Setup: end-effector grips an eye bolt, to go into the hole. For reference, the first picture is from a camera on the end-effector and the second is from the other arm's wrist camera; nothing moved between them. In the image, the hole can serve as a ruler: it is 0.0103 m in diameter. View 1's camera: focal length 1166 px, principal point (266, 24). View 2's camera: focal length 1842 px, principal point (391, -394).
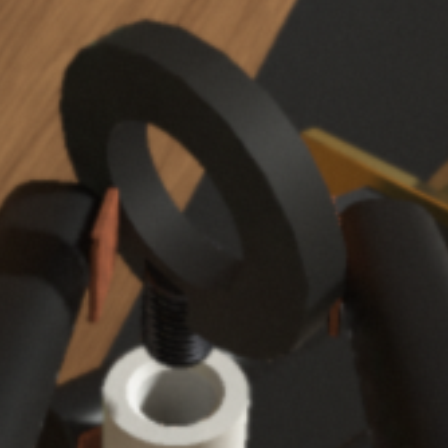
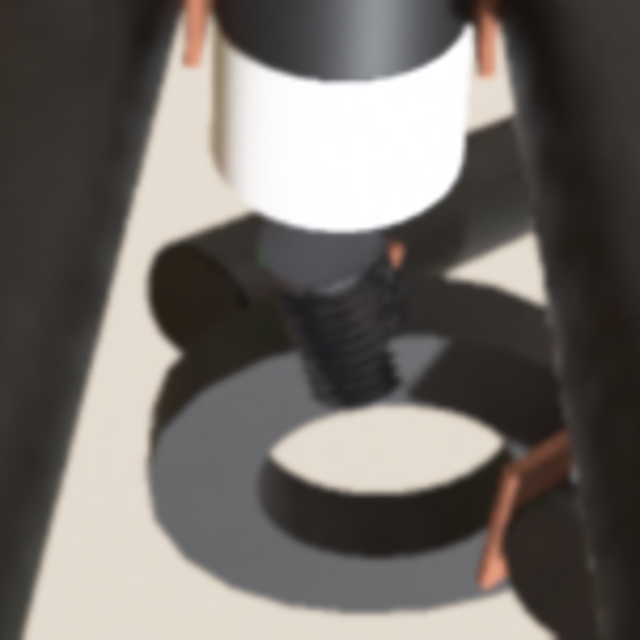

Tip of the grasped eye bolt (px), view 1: (179, 336)
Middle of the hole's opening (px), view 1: (176, 390)
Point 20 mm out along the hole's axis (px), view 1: (181, 265)
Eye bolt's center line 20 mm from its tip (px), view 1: (187, 241)
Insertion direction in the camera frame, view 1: [-0.07, 0.90, 0.44]
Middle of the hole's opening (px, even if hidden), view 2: (336, 141)
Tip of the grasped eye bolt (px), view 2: (318, 233)
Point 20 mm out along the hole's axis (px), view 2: (327, 349)
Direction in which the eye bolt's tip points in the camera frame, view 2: [-0.18, -0.82, -0.55]
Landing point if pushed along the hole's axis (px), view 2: (322, 151)
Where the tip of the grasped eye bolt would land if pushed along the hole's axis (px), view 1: (177, 381)
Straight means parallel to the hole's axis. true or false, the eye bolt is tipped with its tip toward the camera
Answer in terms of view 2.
true
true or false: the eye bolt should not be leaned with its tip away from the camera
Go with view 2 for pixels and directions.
false
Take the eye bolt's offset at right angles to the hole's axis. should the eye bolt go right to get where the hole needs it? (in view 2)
yes
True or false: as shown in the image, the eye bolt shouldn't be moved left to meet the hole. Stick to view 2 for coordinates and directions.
True
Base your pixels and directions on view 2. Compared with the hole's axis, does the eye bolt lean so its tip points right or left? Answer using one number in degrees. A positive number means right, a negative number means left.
-13
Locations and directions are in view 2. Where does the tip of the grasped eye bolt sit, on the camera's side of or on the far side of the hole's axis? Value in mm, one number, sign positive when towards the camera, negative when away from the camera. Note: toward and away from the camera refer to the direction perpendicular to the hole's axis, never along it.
1.2
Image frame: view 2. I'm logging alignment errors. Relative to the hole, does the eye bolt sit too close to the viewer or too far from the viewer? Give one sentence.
It sits too close to the viewer.
